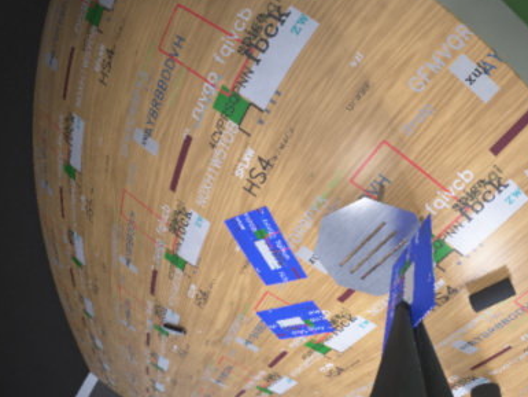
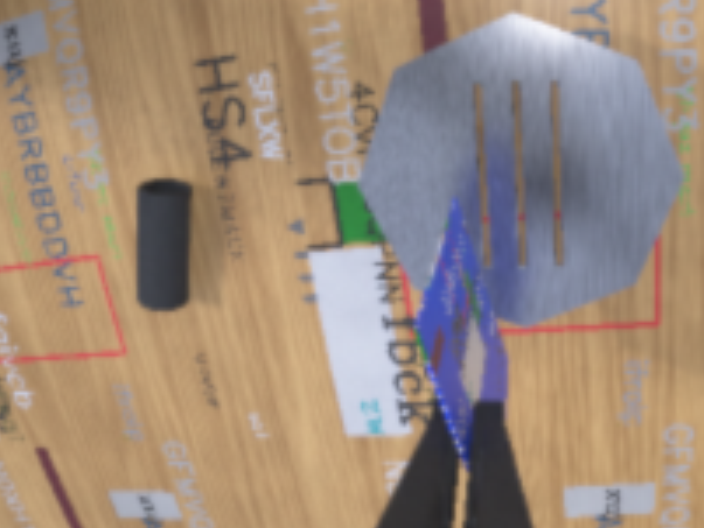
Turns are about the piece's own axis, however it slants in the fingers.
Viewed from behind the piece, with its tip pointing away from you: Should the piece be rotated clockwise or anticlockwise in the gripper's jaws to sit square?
clockwise
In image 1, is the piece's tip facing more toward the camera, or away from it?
away
